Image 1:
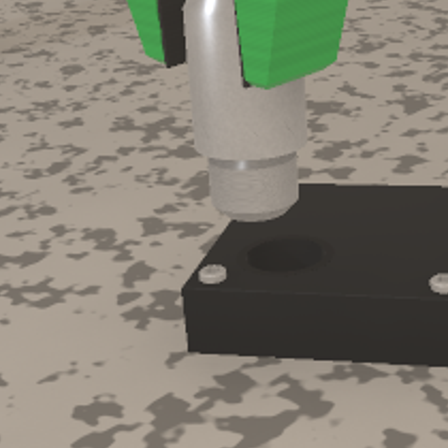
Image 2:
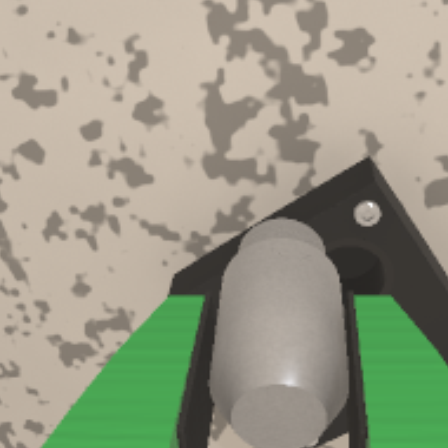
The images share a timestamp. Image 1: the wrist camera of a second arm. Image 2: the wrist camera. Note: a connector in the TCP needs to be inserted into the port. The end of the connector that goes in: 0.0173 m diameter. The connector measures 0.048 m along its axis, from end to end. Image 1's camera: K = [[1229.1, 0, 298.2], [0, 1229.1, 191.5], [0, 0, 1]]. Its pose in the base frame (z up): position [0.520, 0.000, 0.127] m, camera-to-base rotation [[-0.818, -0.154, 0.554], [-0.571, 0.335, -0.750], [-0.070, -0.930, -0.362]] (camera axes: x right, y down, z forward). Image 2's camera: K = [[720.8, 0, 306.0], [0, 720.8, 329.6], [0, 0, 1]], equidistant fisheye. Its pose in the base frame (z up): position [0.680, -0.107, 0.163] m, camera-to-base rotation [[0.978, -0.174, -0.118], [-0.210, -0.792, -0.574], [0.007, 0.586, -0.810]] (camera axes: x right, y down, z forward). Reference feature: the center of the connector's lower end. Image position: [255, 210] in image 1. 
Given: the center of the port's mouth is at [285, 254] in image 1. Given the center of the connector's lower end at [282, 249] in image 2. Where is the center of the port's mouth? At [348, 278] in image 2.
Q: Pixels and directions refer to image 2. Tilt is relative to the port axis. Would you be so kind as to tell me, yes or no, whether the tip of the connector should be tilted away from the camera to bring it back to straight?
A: Yes

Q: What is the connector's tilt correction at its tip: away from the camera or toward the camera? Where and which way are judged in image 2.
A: The tip needs 2.0° away from the camera.

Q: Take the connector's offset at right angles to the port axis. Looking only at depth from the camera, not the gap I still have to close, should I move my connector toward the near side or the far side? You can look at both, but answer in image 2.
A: Toward the far side.

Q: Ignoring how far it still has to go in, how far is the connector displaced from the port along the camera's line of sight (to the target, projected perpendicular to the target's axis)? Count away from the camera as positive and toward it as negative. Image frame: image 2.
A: -20.4 mm
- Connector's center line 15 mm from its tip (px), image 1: [250, 137]
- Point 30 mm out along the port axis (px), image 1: [274, 126]
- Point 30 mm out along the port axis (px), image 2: [356, 354]
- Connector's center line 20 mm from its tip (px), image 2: [280, 308]
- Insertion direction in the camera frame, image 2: [-0.01, -0.59, 0.81]
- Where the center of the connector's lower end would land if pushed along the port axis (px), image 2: [284, 204]
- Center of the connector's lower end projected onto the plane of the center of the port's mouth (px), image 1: [264, 305]

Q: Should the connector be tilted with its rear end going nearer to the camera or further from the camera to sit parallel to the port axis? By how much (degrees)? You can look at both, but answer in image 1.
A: 1.7° nearer

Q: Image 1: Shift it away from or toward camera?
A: Away

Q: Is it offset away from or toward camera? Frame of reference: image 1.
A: Toward

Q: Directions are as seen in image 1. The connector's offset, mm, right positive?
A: -5.4 mm
